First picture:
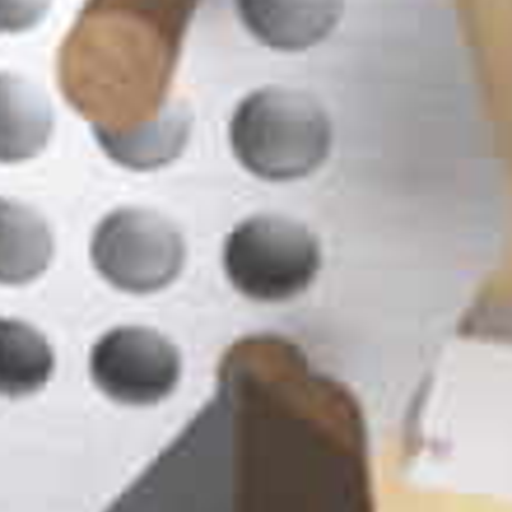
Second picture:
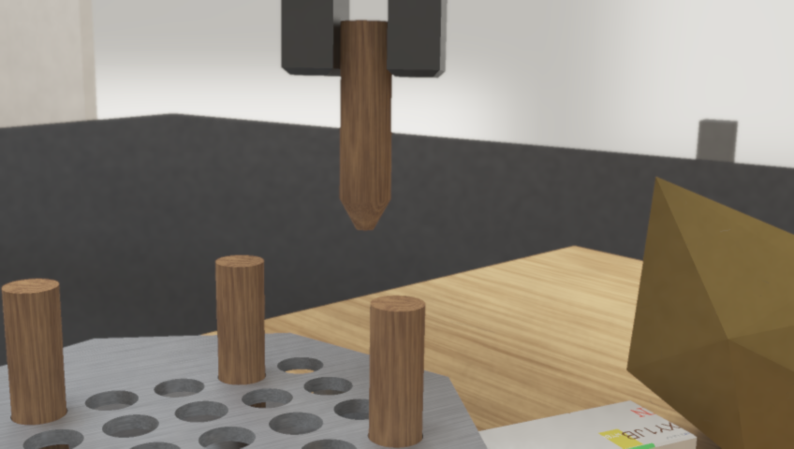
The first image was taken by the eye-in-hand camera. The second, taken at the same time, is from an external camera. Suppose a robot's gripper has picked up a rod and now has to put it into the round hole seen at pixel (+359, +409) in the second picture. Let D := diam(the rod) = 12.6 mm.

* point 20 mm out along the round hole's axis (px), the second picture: [360, 332]
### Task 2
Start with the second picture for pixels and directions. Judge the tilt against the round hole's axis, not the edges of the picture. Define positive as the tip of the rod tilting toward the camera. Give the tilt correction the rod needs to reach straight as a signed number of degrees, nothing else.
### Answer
-3
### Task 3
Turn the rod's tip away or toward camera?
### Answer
away
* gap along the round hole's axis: 45 mm
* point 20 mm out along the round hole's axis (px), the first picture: [265, 328]
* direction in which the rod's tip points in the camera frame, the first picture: [0.00, -0.45, 0.89]
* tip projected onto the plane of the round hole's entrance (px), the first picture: [304, 222]
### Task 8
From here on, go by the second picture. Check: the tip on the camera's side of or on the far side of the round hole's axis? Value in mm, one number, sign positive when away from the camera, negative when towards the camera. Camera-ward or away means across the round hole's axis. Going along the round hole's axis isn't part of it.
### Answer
7
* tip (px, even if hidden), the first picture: [300, 393]
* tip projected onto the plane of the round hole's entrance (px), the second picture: [363, 398]
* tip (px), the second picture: [364, 229]
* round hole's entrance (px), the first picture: [270, 258]
